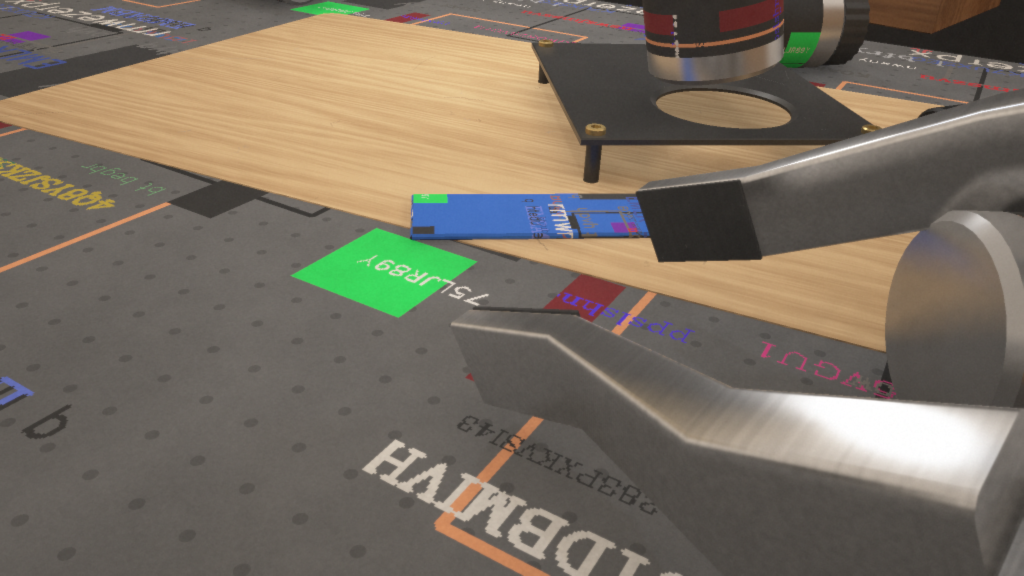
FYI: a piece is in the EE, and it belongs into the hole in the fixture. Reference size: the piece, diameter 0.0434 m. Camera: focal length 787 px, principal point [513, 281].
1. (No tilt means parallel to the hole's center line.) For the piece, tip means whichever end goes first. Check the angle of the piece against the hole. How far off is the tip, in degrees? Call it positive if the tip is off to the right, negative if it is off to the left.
+12°
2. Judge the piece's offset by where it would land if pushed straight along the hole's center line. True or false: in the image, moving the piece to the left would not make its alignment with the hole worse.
False
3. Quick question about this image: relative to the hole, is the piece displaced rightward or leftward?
It's displaced leftward.
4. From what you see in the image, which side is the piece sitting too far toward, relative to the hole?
The left
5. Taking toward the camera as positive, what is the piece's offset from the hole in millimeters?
10 mm
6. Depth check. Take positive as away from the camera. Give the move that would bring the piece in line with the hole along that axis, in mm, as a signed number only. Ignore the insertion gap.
+10
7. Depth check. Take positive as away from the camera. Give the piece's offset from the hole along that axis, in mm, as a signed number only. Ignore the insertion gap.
-10
